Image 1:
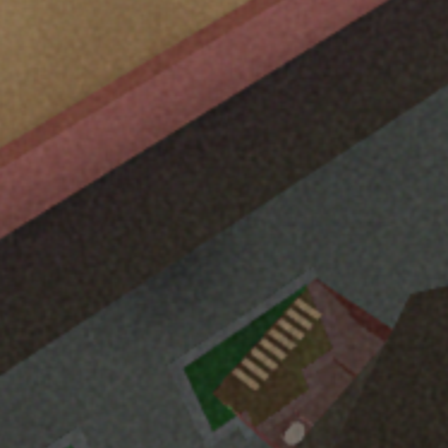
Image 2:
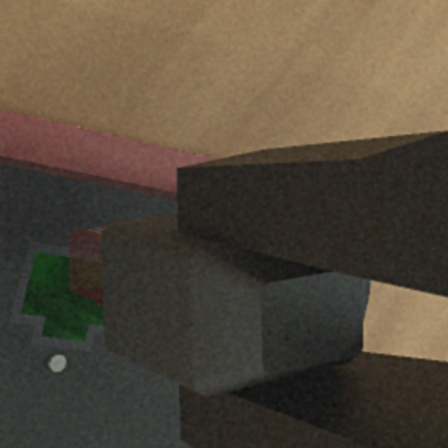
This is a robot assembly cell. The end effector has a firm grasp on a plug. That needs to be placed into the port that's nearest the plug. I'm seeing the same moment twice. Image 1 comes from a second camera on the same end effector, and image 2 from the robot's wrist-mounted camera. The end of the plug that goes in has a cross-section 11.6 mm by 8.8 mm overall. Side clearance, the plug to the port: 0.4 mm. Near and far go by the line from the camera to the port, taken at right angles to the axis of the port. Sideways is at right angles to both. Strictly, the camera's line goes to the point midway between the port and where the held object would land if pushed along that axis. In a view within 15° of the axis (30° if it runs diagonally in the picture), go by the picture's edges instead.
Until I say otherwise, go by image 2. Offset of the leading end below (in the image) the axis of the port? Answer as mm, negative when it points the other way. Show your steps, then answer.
Leading end at [115, 254], port at [75, 289]
Gap along the axis ≈ 9.5 mm
Pushed straight in, it lands at [82, 238]
Its miss has a component of 48.7 px toward the top of the picture
Scale that way ≈ 8.63 px/mm
Offset = 48.7 / 8.63 = 5.6 mm
Answer: -5.6

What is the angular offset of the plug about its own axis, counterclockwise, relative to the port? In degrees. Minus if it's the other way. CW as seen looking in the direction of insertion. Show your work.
Across its leading end, its midline runs from [114, 215] to [116, 292]
Matched to the port, that would run from [124, 215] to [106, 292]
So it's rolled about 17° counterclockwise
Answer: 17

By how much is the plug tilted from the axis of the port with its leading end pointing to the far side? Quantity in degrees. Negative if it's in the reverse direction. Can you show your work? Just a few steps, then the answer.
If it were straight, the plug would be seen about 27° from end-on
It's seen about 28° from end-on
Its tail end leans 28 - 27 = 1° to the far side, so its leading end points to the near side
Answer: -1

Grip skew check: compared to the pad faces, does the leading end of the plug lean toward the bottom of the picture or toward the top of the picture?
down

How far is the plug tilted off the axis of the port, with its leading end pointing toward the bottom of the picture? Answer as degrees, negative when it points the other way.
3
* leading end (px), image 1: [286, 357]
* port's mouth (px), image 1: [259, 357]
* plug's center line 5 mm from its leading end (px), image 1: [319, 381]
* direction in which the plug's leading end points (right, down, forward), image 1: [-0.62, -0.25, 0.75]
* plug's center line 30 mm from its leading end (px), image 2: [255, 301]
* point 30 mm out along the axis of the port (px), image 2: [191, 353]
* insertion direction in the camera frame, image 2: [-0.53, -0.02, 0.85]
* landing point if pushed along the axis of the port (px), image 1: [228, 308]
